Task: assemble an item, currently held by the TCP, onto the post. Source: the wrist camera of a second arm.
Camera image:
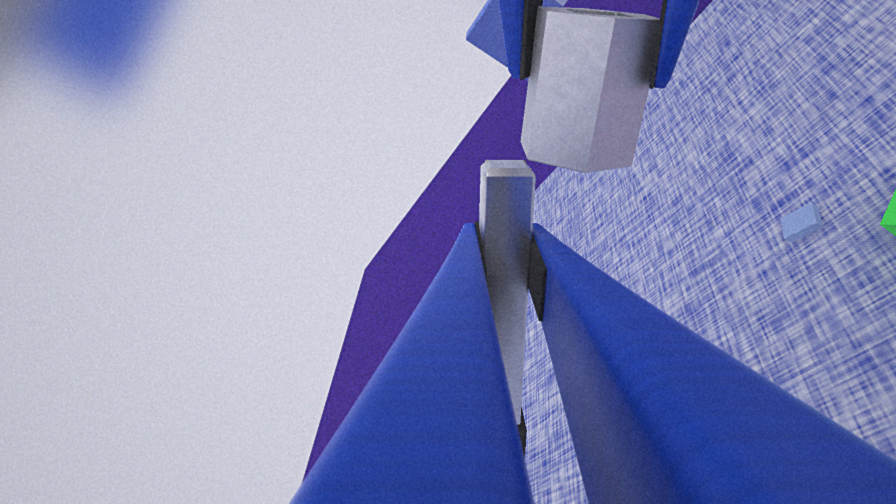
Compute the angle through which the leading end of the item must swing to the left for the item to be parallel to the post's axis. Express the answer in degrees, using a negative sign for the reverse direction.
-4
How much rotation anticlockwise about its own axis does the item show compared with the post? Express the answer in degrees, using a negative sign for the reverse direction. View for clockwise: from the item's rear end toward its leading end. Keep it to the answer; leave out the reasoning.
-1
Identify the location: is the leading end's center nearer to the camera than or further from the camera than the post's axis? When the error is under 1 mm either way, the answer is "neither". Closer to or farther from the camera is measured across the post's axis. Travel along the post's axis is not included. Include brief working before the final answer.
Leading end at [573, 154], post at [507, 163]
Gap along the axis ≈ 1.3 mm
Pushed straight on, it lands at [572, 161]
Its miss has a component of 5.1 px further from the camera
Scale that way ≈ 1.07 px/mm
Offset = 5.1 / 1.07 = 4.8 mm
So: further
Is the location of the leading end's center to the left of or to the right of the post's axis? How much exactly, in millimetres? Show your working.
Leading end at [573, 154], post at [507, 163]
Gap along the axis ≈ 1.3 mm
Pushed straight on, it lands at [572, 161]
Its miss has a component of 65.1 px to the right
Scale that way ≈ 5.32 px/mm
Offset = 65.1 / 5.32 = 12.2 mm
So: 12.2 mm right
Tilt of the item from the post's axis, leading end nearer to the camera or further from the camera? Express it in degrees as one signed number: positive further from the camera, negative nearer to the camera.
6
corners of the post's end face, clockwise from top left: [485, 159], [525, 159], [531, 168], [488, 168]
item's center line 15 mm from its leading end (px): [587, 73]
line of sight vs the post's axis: 78 degrees
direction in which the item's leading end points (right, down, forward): [-0.07, 0.89, 0.46]
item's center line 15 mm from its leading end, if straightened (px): [580, 72]
